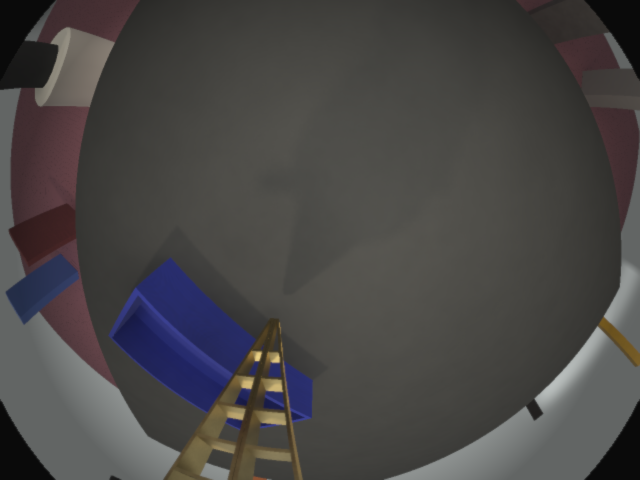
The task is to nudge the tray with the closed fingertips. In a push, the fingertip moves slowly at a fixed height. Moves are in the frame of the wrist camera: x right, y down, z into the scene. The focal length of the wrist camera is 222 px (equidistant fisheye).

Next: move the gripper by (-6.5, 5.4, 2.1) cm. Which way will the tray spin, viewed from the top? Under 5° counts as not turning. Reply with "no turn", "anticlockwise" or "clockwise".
no turn

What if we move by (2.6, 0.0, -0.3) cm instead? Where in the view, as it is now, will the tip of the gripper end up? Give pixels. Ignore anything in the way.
(315, 323)
